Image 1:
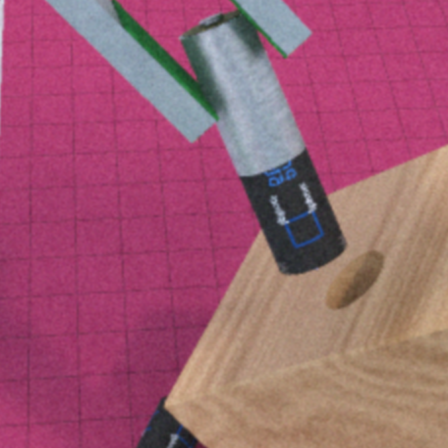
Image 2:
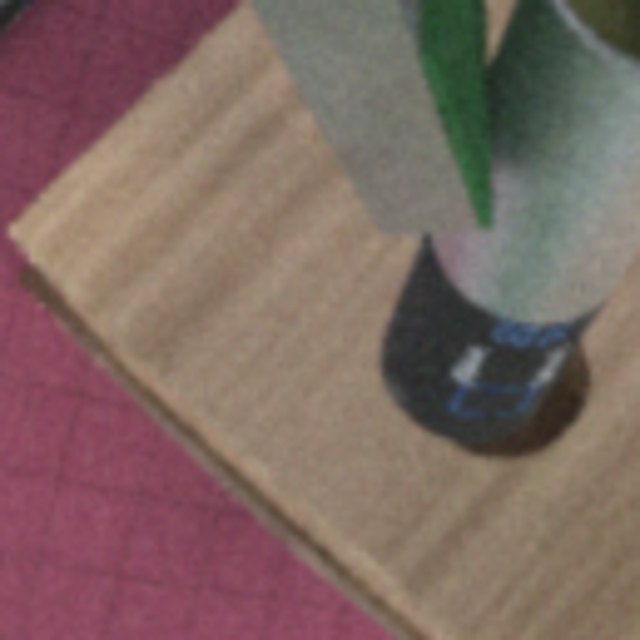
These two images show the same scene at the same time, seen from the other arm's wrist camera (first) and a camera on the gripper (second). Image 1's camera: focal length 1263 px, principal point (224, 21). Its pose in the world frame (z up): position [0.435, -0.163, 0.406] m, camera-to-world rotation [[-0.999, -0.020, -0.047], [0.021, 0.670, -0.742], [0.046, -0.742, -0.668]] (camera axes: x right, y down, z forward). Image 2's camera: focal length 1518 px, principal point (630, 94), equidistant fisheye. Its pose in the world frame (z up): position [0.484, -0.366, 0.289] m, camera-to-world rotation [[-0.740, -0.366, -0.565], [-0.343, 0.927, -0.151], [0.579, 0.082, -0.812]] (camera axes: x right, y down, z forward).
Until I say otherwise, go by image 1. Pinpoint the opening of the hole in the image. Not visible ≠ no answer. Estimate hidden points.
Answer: (354, 279)
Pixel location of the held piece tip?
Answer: (313, 258)
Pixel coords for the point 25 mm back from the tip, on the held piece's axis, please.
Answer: (275, 168)
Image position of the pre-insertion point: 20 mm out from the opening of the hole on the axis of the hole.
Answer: (302, 227)
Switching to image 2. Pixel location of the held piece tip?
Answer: (463, 366)
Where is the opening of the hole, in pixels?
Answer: (505, 378)
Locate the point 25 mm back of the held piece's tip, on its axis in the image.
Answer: (521, 250)
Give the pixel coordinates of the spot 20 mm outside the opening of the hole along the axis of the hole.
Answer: (484, 313)
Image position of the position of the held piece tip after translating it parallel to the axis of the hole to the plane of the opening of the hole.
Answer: (478, 406)
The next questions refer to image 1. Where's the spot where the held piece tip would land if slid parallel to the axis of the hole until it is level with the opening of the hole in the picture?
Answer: (347, 293)
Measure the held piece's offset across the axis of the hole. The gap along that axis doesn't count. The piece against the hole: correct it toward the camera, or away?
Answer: away
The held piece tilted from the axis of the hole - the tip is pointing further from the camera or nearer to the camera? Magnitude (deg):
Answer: 3° nearer
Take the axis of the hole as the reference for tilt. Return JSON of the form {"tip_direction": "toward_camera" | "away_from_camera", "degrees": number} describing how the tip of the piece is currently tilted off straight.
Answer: {"tip_direction": "toward_camera", "degrees": 3}
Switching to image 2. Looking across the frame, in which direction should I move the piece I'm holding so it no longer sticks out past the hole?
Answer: To the right.
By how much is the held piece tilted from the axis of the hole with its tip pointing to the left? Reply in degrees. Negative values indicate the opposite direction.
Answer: +21
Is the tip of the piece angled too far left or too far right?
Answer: Too far left
